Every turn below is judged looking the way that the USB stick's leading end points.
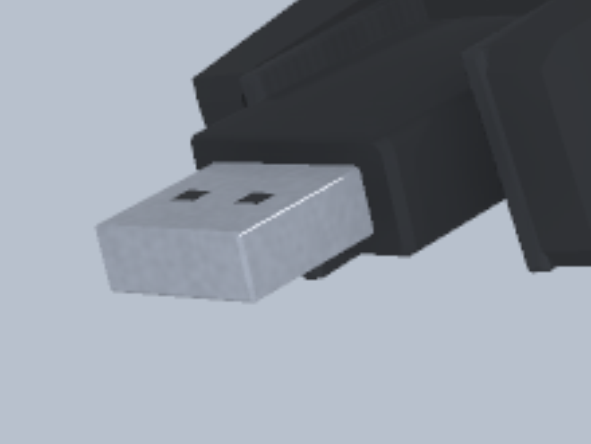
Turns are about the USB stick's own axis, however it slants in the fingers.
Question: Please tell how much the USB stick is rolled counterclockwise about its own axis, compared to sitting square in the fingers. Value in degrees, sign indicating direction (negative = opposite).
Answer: 4.8
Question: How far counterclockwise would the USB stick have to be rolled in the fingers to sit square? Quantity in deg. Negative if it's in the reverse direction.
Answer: -4.8
